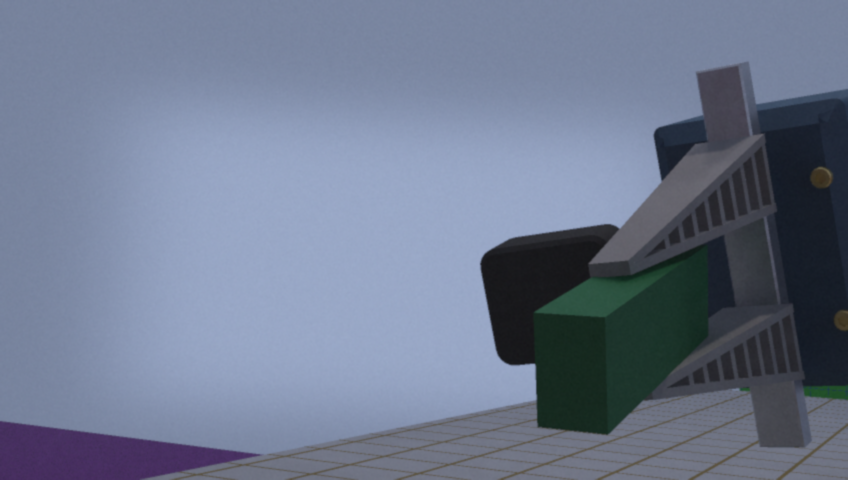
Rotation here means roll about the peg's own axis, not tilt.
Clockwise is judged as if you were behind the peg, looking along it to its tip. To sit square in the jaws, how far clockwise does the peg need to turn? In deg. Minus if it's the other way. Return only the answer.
9
